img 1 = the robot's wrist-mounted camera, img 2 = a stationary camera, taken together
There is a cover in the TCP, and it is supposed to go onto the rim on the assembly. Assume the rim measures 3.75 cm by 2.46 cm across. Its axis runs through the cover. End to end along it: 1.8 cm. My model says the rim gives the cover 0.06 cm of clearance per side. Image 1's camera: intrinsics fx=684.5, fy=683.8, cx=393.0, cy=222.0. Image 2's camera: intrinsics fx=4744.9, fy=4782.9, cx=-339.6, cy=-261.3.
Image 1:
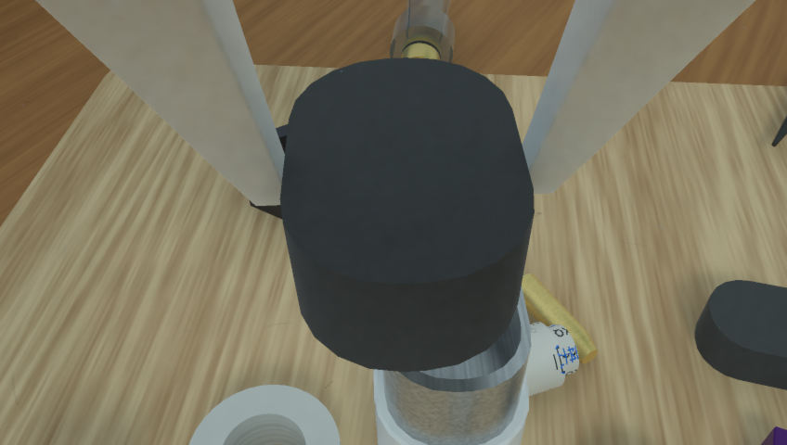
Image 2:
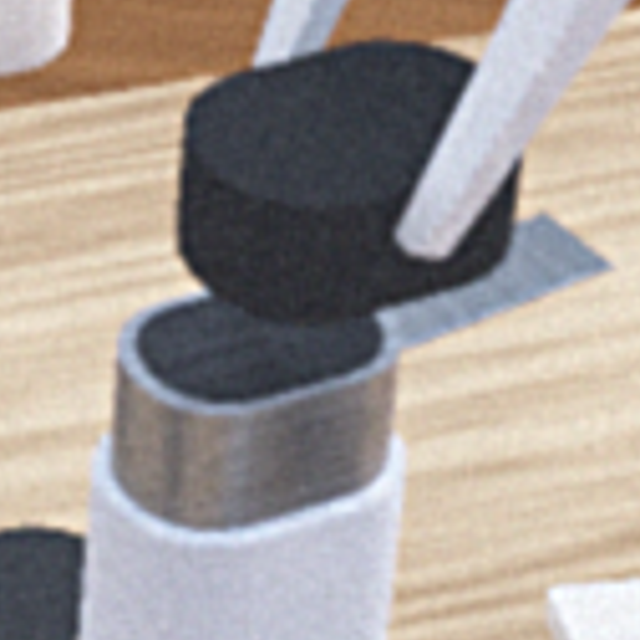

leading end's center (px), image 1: [405, 243]
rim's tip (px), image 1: [451, 295]
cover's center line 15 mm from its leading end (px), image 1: [403, 166]
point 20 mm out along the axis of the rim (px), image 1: [456, 213]
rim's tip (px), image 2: [260, 340]
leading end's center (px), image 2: [343, 237]
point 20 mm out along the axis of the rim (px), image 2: [272, 211]
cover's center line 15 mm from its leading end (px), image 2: [353, 138]
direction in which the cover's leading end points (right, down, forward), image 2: [-0.01, 0.87, 0.50]
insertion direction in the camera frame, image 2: [-0.01, 0.87, 0.50]
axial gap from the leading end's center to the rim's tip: 20 mm
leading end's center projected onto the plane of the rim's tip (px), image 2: [330, 365]
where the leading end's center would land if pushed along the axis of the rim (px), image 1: [406, 323]
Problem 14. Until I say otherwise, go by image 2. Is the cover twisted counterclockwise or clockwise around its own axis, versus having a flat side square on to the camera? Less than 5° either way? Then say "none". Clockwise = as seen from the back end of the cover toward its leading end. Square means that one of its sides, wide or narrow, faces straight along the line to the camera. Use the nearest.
counterclockwise
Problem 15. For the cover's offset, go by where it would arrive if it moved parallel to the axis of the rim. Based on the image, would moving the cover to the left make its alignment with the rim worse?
No
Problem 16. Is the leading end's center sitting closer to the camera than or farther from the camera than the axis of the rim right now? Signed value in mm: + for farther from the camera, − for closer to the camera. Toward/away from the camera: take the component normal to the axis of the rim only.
-4
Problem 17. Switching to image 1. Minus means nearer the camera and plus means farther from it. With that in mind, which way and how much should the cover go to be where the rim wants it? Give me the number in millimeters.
+6 mm
